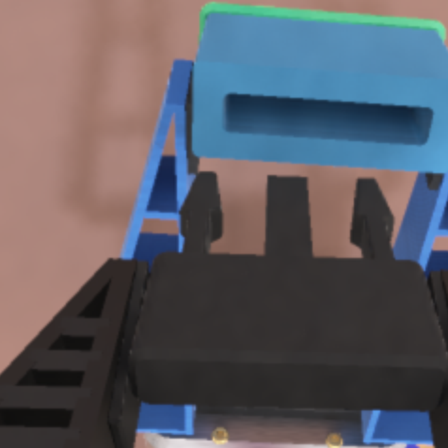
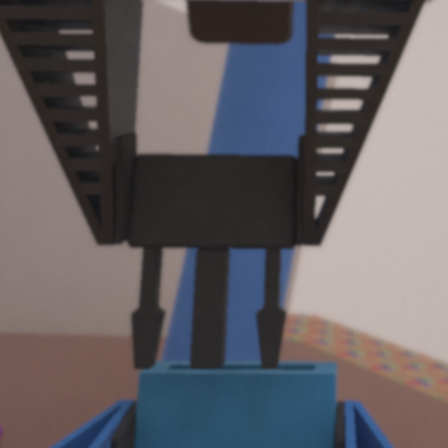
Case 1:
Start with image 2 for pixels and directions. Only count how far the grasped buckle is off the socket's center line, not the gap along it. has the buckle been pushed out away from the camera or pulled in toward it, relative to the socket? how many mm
pulled in toward the camera, 11.9 mm

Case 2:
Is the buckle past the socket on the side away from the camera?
No

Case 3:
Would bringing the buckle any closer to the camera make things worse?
Yes

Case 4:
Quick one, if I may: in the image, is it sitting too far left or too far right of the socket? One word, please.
left
